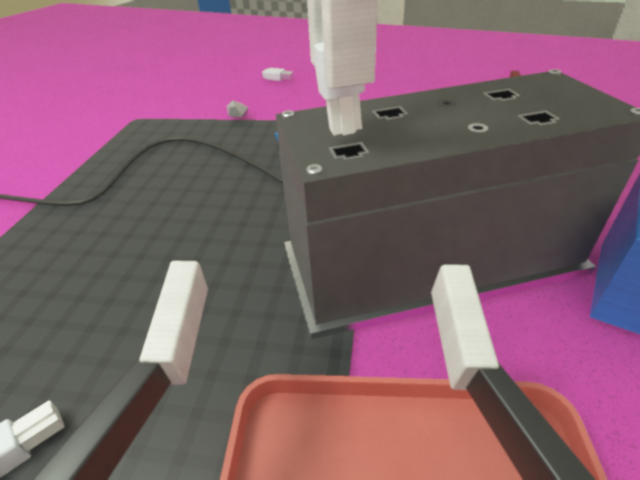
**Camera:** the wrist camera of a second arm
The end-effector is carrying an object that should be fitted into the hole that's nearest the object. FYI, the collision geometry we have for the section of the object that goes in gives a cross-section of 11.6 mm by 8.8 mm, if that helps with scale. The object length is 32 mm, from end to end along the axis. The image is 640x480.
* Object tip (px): (345, 129)
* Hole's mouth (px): (348, 150)
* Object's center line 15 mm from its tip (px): (341, 92)
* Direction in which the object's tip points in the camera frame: [0.15, 0.78, 0.61]
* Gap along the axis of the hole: 7.4 mm
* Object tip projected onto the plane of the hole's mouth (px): (345, 146)
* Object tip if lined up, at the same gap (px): (348, 133)
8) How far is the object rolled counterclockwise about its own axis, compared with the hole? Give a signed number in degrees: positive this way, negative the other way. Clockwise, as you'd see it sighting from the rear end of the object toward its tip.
-1
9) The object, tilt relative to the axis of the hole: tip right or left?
Right
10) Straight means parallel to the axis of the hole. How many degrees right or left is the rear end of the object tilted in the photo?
5° left.
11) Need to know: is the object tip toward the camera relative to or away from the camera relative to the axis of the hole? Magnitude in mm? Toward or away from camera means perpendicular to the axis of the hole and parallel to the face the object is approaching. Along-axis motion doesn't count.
Away, 3.6 mm
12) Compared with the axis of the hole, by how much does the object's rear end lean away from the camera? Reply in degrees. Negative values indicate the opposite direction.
2
